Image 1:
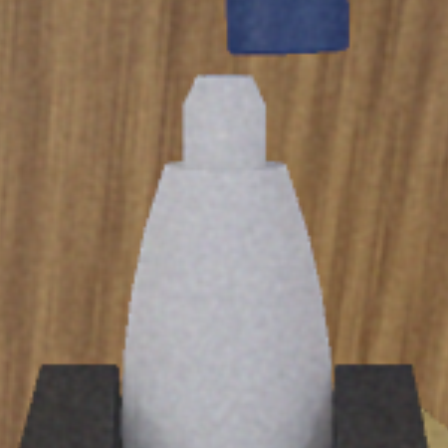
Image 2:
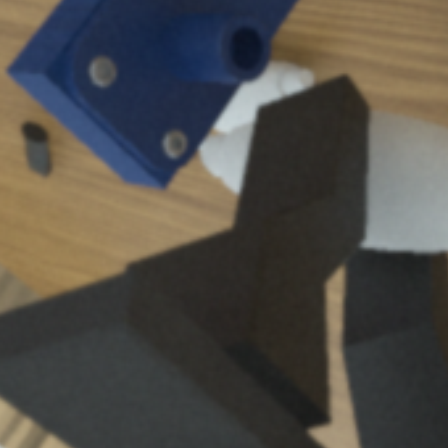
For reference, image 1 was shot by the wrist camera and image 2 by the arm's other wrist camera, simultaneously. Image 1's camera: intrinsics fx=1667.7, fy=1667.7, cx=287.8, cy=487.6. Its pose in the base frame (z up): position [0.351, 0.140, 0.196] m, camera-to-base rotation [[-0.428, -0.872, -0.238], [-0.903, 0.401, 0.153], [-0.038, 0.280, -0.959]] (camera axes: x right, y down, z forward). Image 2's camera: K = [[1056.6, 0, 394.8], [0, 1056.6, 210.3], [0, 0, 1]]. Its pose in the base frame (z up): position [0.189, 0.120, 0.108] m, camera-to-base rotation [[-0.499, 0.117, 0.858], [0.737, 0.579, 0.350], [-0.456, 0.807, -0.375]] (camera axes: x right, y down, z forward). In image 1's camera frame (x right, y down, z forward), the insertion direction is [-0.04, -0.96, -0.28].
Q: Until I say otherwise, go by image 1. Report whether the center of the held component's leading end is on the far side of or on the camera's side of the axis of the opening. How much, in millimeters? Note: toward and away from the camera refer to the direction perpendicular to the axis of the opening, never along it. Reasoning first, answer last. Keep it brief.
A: Image 1: tip at x=224, y=76, opening at x=288, y=52
Image 2: tip at x=211, y=153, opening at x=246, y=48
Let g be the gap along the axis, d the offset away from image 1's camera, and s the offset to the right in image 1
s ≈ -5.9 mm
In image 1 it looks 1.7 mm out along the axis: 1.0 g - 0.03 d = 1.7
In image 2 it looks 17.0 mm across the axis (down is positive): -0.72 d - 0.7 s = 17.0
Solving: g = 1.2 mm, d = -17.9 mm
Answer: 17.9 mm to the camera's side
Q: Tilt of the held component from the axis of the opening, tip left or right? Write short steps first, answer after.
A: Tip at x=224, y=76
30 mm back along its center line: x=227, y=416
If it were straight, that would be at x=241, y=416
The difference has a component of 13.3 px left
At about 11.03 px/mm, that's 13.3 / 11.03 = 1.2 mm
Its tail end leans asin(1.2 / 30) = 2° that way, so its tip points right
Answer: Right
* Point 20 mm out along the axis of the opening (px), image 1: x=297, y=261
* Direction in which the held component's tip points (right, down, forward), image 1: [0.00, -0.96, -0.28]
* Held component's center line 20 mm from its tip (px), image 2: x=299, y=167
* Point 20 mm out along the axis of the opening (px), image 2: x=331, y=50
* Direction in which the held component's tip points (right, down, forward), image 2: [-0.77, -0.14, 0.63]
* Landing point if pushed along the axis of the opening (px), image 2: x=207, y=152
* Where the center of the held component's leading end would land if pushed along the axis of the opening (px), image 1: x=223, y=61
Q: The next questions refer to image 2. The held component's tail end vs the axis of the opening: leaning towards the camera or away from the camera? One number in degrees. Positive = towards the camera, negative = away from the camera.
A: -2
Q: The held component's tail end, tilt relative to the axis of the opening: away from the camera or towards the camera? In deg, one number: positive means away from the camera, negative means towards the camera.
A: 2
